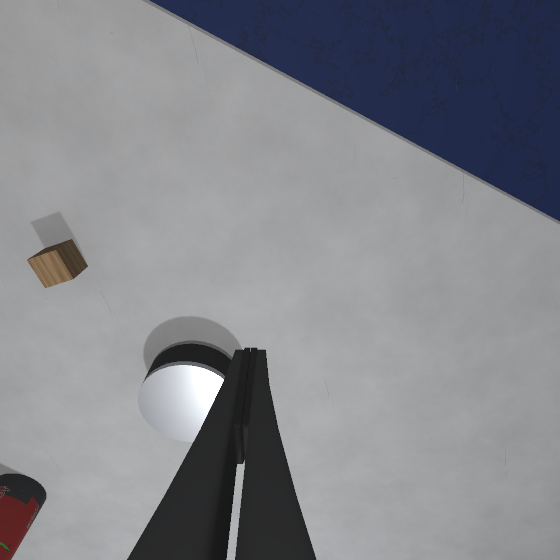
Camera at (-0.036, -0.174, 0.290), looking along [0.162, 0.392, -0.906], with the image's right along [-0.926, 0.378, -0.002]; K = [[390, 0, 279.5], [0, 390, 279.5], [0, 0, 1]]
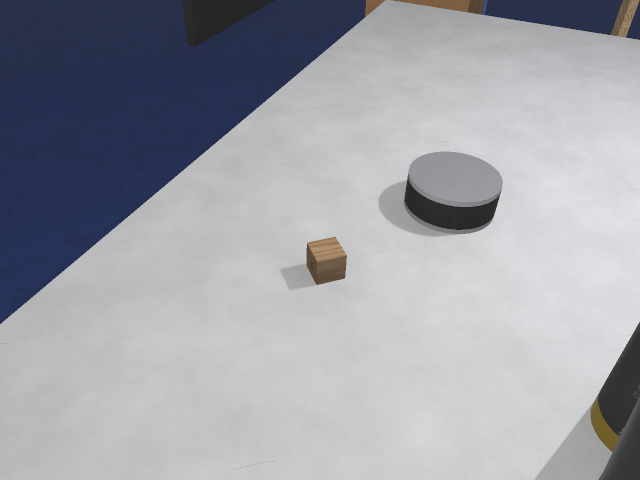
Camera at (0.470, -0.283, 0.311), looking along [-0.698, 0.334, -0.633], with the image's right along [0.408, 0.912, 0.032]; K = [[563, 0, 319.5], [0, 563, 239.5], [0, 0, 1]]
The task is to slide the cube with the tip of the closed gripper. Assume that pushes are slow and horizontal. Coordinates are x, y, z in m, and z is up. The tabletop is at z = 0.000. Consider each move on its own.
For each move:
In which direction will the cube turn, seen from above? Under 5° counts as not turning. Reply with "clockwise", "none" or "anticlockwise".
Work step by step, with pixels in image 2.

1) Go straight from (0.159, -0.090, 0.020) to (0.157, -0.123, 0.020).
Center of mass: (326, 260)
Path: (367, 237) to (331, 244)
Looking along the push, its line passes 0.009 m right of the center of mass.
Pushing on the right turns it counterclockwise.
Answer: anticlockwise

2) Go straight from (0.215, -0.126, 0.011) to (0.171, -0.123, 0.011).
Center of mass: (326, 260)
Path: (360, 301) to (337, 263)
Looking along the push, its line passes 0.009 m right of the center of mass.
Pushing on the right turns it counterclockwise.
Answer: anticlockwise

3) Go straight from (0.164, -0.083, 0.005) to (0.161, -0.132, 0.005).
Center of mass: (326, 260)
Path: (376, 252) to (321, 264)
Looking along the push, its line passes 0.005 m right of the center of mass.
Pushing on the right turns it counterclockwise.
Answer: anticlockwise

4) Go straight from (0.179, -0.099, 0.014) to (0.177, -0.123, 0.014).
Center of mass: (326, 260)
Path: (369, 259) to (341, 265)
Looking along the push, its line passes 0.011 m left of the center of mass.
Pushing on the left turns it clockwise.
Answer: clockwise

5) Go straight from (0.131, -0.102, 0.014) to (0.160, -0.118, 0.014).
Center of mass: (326, 260)
Path: (339, 226) to (337, 250)
Looking along the push, its line passes 0.008 m left of the center of mass.
Pushing on the left turns it clockwise.
Answer: clockwise

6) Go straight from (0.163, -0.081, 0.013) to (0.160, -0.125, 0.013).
Center of mass: (326, 260)
Path: (379, 243) to (330, 254)
Looking along the push, its line passes 0.006 m right of the center of mass.
Pushing on the right turns it counterclockwise.
Answer: anticlockwise

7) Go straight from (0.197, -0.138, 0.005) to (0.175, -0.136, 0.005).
Center of mass: (326, 260)
Path: (334, 295) to (324, 275)
Looking along the push, its line passes 0.005 m left of the center of mass.
Pushing on the left turns it clockwise.
Answer: clockwise

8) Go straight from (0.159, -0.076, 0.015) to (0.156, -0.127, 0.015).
Center of mass: (326, 260)
Path: (382, 237) to (325, 249)
Looking along the push, its line passes 0.010 m right of the center of mass.
Pushing on the right turns it counterclockwise.
Answer: anticlockwise
